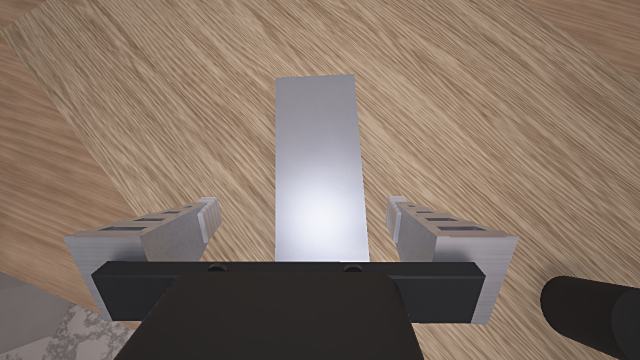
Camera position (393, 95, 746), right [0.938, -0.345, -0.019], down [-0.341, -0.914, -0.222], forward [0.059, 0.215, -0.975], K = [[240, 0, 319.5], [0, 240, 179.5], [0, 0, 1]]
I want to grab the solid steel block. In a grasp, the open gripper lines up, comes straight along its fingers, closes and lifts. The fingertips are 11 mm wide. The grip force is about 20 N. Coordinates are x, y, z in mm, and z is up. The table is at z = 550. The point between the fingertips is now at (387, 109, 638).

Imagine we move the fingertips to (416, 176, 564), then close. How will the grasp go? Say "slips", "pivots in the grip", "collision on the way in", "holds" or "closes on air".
pivots in the grip
